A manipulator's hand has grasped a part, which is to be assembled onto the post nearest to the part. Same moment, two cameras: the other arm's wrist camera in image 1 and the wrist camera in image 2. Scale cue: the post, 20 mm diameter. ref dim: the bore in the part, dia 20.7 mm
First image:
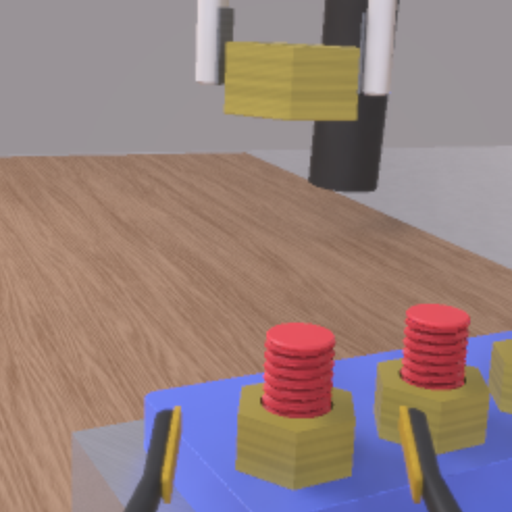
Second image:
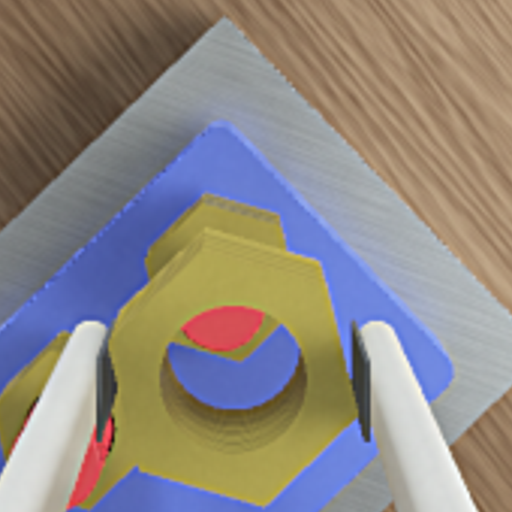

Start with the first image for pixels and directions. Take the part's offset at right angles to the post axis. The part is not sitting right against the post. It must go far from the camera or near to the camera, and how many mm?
Far from the camera, by 8.3 mm.

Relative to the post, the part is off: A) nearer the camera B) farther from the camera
A

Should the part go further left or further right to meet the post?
right

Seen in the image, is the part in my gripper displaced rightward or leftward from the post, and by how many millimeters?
Leftward, 6.0 mm

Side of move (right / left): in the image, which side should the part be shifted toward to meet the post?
Right
